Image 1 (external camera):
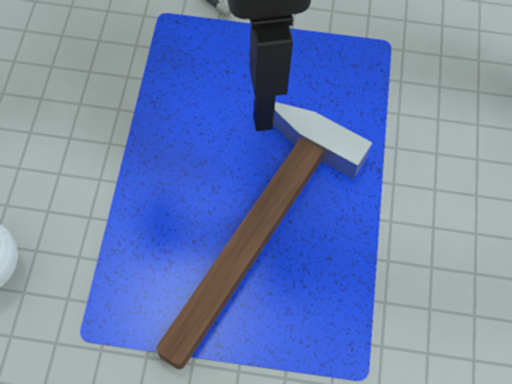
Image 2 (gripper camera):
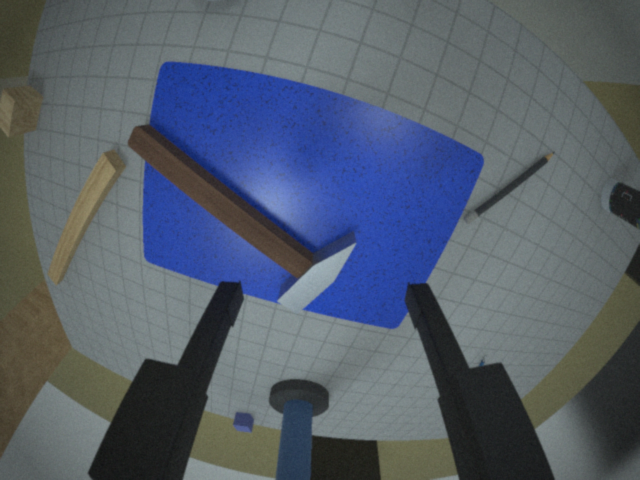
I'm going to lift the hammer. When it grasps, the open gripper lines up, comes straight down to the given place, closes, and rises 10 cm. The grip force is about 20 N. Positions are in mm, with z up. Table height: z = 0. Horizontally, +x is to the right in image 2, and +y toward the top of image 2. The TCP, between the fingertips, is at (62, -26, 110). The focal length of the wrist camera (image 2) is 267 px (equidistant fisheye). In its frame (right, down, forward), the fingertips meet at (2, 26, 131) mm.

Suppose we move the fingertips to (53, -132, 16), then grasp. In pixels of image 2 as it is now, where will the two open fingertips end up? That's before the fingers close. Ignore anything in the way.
(273, 317) and (356, 318)

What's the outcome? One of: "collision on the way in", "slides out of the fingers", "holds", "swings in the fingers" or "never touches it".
never touches it
